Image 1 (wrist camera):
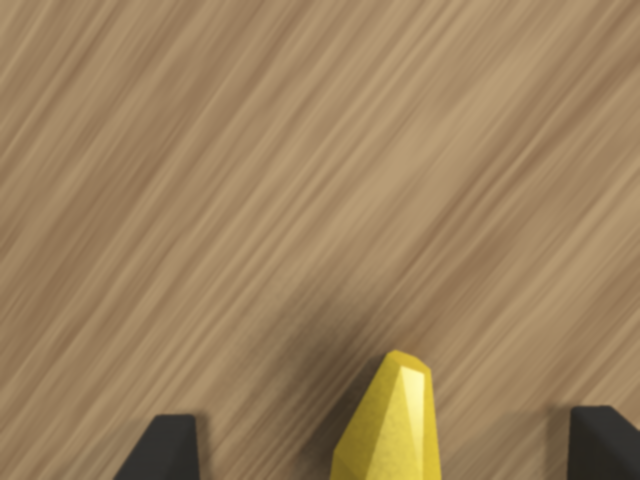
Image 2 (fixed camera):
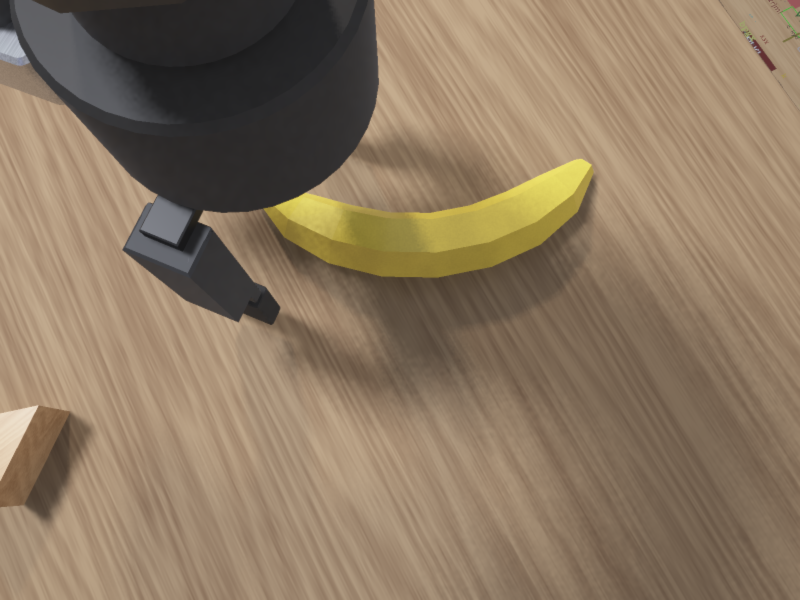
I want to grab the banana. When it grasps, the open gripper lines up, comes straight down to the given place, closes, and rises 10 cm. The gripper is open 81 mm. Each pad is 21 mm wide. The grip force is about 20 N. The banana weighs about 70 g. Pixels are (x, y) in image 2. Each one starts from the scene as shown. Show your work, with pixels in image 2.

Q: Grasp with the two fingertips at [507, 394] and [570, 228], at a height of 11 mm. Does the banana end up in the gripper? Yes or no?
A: Way in: a finger hits the banana at [553, 208].
Answer: No

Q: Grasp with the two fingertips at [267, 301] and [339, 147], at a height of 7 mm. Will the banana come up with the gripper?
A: Way in: clear.
The fingers overlap it by 16 mm from their tips.
Width at the pads: 26 mm
Once gripped, the pads press on it about 5° from head-on.
Weight: about 70 g
Center of mass: [432, 228], 59 mm horizontally from the middle of where it's gripped
The pads can hold that.
Answer: Yes.

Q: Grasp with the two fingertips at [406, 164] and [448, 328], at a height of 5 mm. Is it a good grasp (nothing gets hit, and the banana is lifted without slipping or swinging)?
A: Way in: clear.
The fingers overlap it by 21 mm from their tips.
Width at the pads: 33 mm
Once gripped, the pads press on it about 5° from head-on.
Weight: about 70 g
Center of mass: [432, 228], 8 mm horizontally from the middle of where it's gripped
The pads can hold that.
Answer: Yes.

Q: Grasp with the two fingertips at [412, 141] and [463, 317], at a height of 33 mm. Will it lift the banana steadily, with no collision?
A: Way in: clear.
Between the pads: nothing. They close 6 mm short of it.
Answer: No.

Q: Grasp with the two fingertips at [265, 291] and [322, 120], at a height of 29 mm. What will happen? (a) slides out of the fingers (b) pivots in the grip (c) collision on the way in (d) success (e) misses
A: Way in: clear.
Between the pads: nothing. They close 6 mm short of it.
Answer: e
